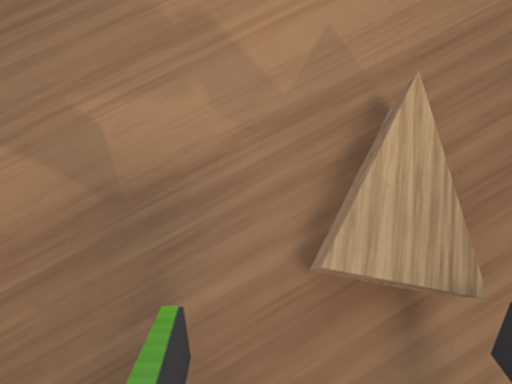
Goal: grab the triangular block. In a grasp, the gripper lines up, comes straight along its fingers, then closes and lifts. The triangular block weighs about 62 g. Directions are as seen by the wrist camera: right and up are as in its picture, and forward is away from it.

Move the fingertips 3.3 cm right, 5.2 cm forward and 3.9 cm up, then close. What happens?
It's held firmly, and lifts cleanly.

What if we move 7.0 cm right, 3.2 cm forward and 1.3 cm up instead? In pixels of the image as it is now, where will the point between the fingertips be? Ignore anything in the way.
[489, 268]

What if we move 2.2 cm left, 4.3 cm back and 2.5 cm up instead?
[287, 292]
